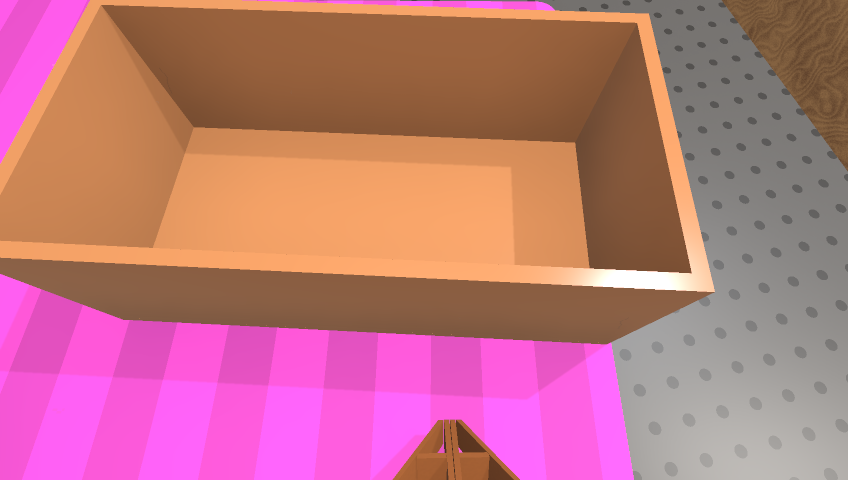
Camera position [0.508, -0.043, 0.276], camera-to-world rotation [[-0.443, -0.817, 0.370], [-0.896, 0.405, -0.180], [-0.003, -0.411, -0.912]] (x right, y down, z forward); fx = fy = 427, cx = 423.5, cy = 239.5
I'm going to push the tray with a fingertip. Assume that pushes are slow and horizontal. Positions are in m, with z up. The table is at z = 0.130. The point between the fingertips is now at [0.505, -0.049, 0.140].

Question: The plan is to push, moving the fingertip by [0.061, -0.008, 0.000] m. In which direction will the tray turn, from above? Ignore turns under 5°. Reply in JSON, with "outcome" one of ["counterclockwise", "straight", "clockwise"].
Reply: {"outcome": "straight"}

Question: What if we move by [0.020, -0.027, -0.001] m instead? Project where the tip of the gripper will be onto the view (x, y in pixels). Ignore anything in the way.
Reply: [494, 328]

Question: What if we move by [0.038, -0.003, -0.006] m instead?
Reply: [403, 315]
